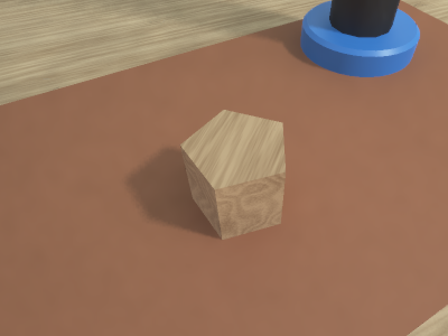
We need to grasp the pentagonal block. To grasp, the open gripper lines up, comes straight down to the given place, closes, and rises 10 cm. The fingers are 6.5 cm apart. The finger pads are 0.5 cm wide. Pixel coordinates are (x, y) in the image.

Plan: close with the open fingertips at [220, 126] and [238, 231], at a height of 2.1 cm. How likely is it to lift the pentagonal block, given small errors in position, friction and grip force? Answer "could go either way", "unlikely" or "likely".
likely
